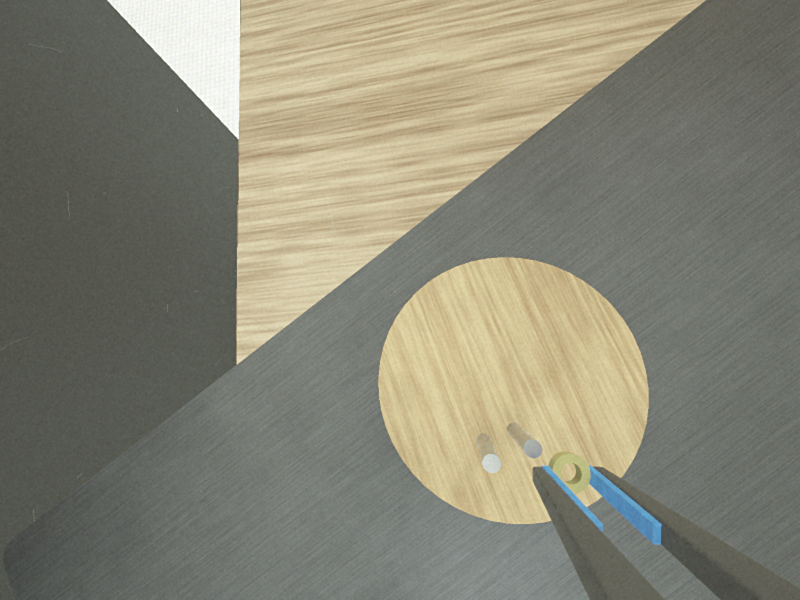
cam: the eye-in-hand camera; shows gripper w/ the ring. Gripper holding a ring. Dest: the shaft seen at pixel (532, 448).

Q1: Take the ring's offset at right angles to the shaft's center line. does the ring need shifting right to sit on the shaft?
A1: no
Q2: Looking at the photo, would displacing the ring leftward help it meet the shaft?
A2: Yes
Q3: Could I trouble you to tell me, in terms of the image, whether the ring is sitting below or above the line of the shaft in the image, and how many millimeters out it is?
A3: Below, 6.7 mm
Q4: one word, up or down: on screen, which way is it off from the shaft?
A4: down
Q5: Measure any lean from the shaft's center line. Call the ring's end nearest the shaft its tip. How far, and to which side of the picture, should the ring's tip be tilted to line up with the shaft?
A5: 10° to the right
